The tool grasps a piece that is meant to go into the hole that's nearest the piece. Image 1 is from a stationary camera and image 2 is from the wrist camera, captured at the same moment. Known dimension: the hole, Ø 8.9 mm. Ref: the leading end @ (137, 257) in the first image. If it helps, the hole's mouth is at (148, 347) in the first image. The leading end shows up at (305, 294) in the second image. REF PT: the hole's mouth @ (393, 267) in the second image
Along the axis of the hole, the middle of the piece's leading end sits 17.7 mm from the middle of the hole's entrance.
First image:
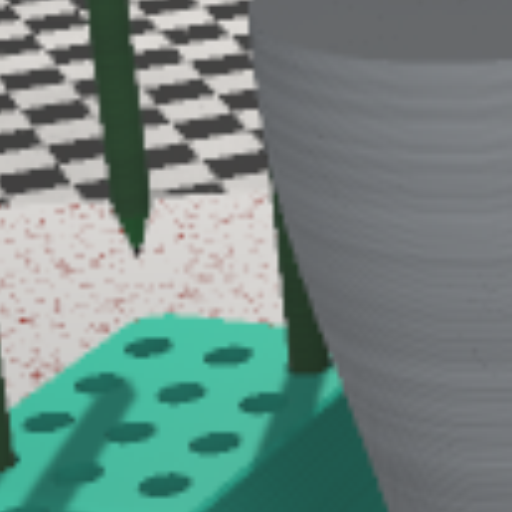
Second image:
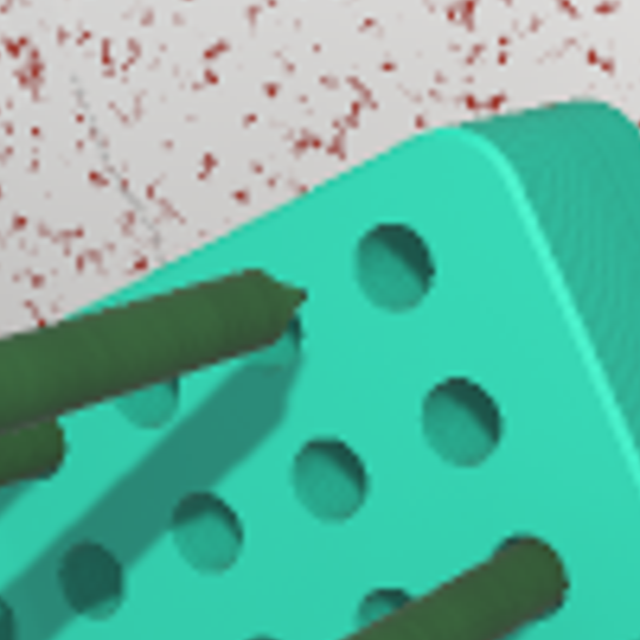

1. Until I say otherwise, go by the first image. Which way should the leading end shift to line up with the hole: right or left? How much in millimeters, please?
0.0 mm

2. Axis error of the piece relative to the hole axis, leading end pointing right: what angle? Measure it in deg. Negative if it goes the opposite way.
0
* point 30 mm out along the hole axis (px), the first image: (130, 193)
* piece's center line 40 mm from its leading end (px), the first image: (112, 47)
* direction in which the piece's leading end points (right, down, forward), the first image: [0.04, 0.94, 0.33]
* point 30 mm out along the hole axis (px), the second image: (236, 315)
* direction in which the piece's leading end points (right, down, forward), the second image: [0.62, -0.18, 0.76]
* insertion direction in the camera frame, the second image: [0.62, -0.18, 0.76]
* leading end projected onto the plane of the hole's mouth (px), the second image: (393, 267)
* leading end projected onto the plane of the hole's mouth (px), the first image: (148, 347)

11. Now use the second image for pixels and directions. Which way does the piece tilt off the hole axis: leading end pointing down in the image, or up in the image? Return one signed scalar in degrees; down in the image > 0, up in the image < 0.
0

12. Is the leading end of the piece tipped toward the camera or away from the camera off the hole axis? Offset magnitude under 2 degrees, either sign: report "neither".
neither
